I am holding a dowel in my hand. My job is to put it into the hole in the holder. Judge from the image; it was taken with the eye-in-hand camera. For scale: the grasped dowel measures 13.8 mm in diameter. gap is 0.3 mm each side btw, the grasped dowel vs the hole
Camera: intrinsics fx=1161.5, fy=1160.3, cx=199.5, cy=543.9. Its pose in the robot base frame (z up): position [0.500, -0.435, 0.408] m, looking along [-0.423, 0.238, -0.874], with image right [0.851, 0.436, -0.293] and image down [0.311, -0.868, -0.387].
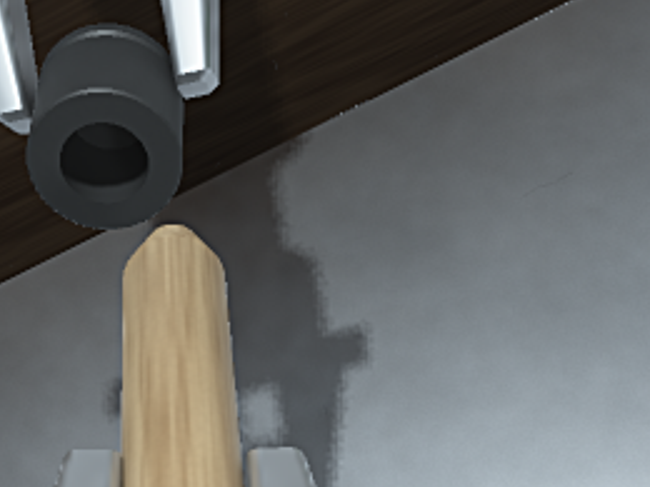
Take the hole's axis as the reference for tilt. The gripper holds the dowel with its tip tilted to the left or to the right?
The tip is tilted to the left.

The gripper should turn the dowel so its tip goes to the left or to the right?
So the tip goes to the right.

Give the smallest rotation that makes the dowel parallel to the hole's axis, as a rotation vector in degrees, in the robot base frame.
[1, 0, -2]

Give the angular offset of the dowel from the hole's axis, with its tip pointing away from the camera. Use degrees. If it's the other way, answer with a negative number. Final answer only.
2

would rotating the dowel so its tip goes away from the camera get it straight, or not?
no

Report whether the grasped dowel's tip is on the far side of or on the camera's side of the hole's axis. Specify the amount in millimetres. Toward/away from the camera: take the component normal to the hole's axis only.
7.5 mm to the camera's side

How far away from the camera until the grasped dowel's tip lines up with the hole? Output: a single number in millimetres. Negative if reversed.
7.5

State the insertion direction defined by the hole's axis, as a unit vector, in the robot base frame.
[-0.52, 0.81, -0.28]

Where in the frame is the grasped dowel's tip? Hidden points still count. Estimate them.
[172, 246]

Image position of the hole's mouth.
[104, 163]

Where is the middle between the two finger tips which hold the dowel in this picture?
[184, 480]

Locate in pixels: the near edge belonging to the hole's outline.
[105, 122]

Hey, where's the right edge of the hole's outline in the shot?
[149, 167]

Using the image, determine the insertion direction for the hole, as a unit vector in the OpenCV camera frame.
[0.00, -0.75, 0.66]

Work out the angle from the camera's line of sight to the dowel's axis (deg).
33

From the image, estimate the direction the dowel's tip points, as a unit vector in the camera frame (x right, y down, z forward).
[-0.04, -0.74, 0.67]

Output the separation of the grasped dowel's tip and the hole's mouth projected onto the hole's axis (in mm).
32.4

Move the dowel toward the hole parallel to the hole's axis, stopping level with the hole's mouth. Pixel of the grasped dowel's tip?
[175, 126]

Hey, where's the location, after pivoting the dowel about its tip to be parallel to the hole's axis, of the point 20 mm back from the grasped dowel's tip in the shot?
[170, 338]
